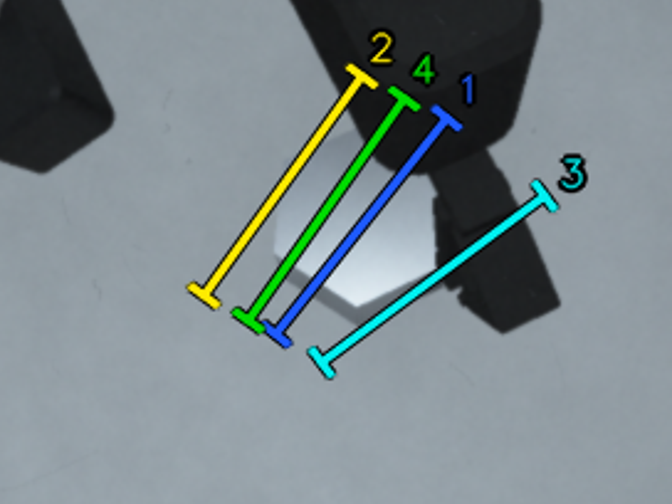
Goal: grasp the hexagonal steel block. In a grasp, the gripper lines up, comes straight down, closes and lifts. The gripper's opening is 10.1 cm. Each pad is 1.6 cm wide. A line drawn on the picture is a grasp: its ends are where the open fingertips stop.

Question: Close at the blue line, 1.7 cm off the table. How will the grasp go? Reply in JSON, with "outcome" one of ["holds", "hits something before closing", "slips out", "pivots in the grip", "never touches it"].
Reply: {"outcome": "holds"}
